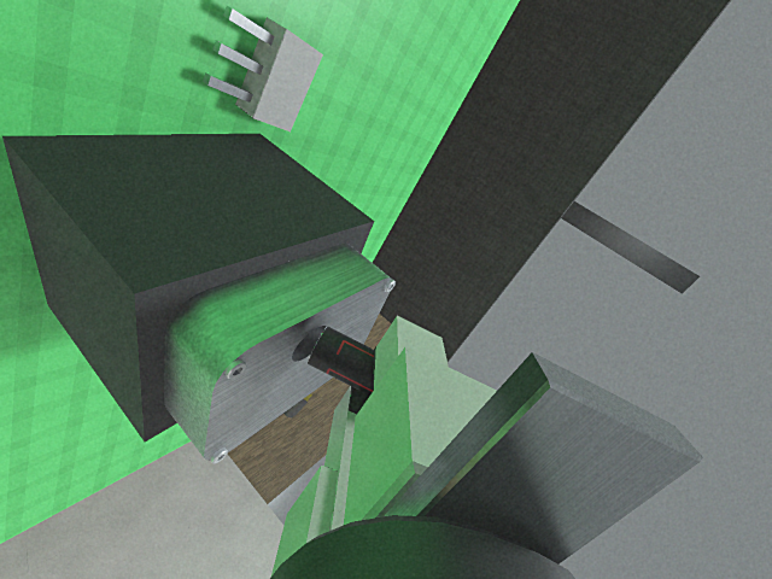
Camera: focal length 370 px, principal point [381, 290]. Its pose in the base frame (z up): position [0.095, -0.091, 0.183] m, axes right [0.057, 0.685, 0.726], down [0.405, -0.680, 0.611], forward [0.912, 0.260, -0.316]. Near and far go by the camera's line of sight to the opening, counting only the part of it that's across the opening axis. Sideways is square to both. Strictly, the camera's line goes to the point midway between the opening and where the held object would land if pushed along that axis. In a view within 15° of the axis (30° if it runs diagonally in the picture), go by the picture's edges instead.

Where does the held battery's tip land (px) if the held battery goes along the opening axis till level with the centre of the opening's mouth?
[311, 339]
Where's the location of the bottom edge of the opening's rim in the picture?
[293, 360]
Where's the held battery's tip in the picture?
[317, 344]
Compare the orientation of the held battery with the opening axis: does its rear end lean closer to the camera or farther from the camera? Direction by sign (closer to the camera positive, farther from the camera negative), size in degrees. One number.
-16.8
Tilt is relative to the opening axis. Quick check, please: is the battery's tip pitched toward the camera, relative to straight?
Yes
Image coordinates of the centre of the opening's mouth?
[310, 343]
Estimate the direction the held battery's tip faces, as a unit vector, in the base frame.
[-0.27, -0.30, -0.92]
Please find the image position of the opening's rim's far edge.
[316, 349]
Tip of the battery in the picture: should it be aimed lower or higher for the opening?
higher
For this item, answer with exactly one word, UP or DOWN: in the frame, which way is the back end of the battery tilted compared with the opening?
UP
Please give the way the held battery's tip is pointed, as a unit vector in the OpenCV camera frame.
[-0.89, -0.46, -0.03]
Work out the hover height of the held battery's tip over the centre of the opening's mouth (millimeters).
3 mm
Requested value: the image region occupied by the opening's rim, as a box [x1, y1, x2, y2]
[292, 325, 327, 361]
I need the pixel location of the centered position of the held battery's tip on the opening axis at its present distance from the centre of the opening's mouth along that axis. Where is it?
[315, 349]
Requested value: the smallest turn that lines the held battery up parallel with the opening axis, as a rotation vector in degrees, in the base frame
[18, -16, 0]
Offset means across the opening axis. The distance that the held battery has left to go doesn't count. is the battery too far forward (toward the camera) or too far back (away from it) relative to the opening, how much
too far forward, 2 mm
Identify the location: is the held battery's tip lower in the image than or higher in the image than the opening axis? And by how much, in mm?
higher, 1 mm
